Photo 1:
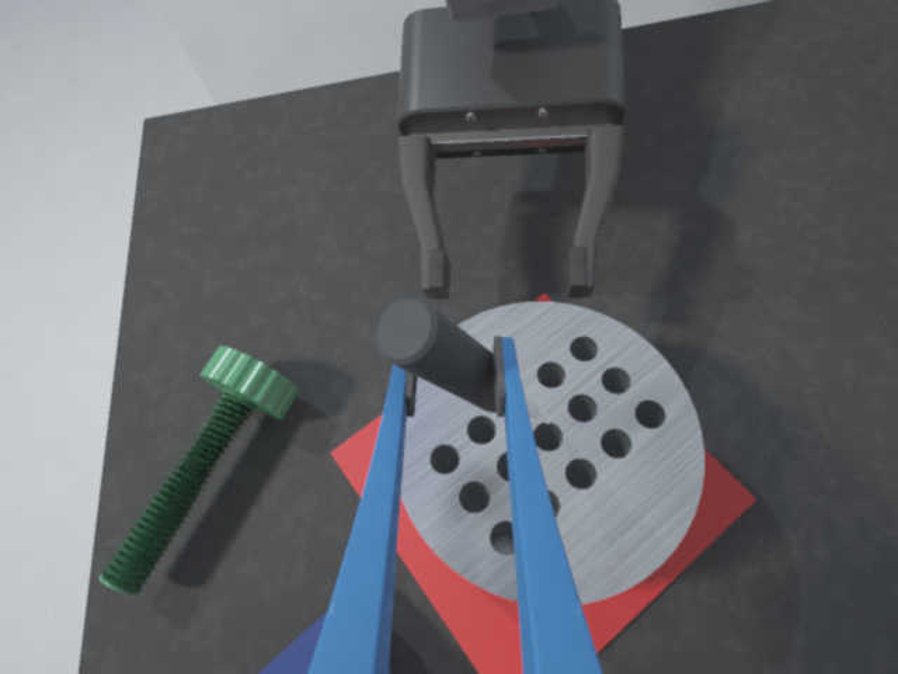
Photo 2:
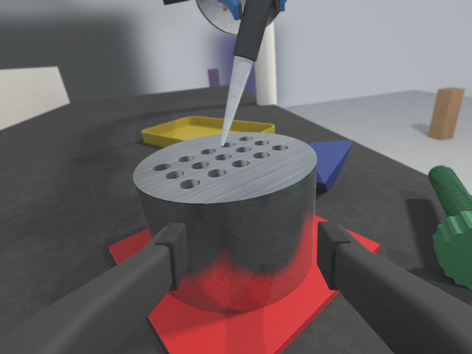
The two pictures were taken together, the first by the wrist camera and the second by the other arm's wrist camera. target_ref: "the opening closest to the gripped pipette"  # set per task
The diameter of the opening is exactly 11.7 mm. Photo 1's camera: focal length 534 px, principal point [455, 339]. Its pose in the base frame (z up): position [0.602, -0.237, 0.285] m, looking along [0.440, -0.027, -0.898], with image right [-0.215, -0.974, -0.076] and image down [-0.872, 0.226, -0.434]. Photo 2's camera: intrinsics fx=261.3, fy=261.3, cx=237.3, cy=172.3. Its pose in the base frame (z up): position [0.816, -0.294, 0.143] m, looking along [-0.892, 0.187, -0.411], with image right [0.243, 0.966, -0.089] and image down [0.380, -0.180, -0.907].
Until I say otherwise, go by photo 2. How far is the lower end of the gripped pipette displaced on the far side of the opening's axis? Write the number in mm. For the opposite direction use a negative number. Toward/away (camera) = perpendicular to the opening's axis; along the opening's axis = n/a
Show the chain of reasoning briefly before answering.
Photo 2: tip at [221, 145], opening at [223, 157]
Photo 1: tip at [548, 420], opening at [547, 436]
Let g be the gap along the axis, d the offset away from photo 2's camera, and s the offset to the right in photo 2
s ≈ 0.1 mm
In photo 2 it looks 7.7 mm out along the axis: 0.94 g + 0.35 d = 7.7
In photo 1 it looks 5.7 mm out along the axis: 0.28 g - 0.88 d - 0.38 s = 5.7
Solving: g = 9.5 mm, d = -3.5 mm
Final answer: -3.5

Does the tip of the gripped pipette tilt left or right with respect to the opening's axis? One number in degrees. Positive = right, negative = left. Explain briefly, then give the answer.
Tip at [221, 145]
50 mm back along its center line: [242, 65]
If it were straight, that would be at [211, 61]
The difference has a component of 30.7 px right
At about 1.72 px/mm, that's 30.7 / 1.72 = 17.8 mm
Its back end leans asin(17.8 / 50) = 21° that way, so its tip points left
Final answer: -21

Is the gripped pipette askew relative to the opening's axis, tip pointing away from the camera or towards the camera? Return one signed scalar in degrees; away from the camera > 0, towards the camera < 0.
-5

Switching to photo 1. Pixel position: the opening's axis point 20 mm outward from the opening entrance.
[552, 421]

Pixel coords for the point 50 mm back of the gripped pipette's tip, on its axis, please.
[501, 391]

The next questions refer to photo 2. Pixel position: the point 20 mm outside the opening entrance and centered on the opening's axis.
[219, 128]

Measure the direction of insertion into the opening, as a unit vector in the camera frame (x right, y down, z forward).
[0.09, 0.91, 0.41]

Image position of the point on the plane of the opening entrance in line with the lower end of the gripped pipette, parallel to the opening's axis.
[223, 158]

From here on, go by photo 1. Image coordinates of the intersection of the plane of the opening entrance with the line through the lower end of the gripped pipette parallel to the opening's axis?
[546, 427]
